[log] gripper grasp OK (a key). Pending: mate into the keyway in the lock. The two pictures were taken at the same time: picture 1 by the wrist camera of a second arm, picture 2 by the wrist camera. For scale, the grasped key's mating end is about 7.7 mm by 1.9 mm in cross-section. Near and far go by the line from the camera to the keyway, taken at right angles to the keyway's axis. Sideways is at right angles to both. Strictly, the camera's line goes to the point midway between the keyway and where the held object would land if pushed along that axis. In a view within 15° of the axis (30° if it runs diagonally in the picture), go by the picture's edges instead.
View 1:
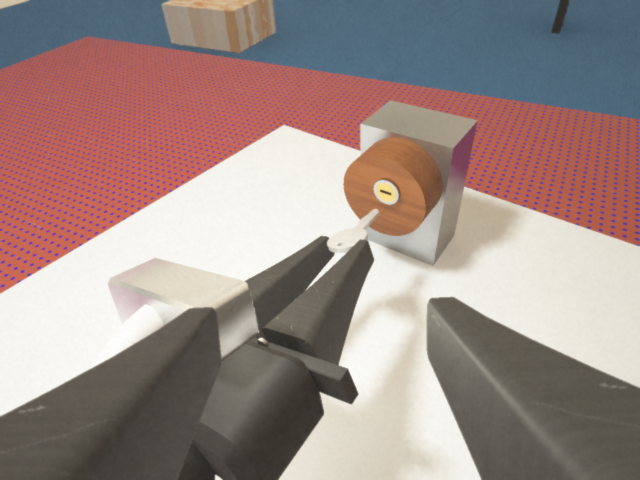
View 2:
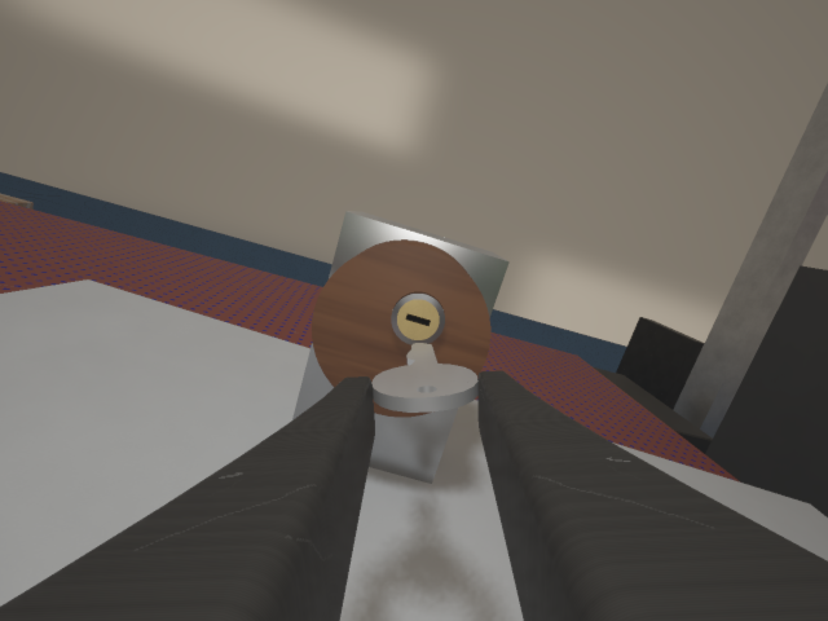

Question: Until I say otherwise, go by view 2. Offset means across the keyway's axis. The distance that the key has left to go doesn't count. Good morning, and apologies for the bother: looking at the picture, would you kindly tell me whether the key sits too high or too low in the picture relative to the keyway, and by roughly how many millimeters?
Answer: Too low, by 4.2 mm
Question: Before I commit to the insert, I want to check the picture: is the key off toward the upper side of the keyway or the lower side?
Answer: It's off toward the lower side in the picture.
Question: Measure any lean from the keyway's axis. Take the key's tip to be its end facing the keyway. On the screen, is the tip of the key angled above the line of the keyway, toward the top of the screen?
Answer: No
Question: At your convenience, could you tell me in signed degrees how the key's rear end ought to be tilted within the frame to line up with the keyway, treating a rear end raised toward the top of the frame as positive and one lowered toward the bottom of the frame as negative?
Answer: -4°
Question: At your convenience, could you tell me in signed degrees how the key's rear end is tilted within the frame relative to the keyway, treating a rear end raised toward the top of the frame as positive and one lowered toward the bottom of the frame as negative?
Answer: +4°
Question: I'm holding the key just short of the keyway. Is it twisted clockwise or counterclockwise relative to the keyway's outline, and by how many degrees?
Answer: Counterclockwise, 20 degrees.
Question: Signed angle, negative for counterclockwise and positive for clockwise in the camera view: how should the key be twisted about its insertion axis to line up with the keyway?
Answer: 20°
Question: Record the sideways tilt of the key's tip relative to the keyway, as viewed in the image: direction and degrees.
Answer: Left, 3°
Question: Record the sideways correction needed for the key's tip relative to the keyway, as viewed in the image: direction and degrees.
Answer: Right, 3°
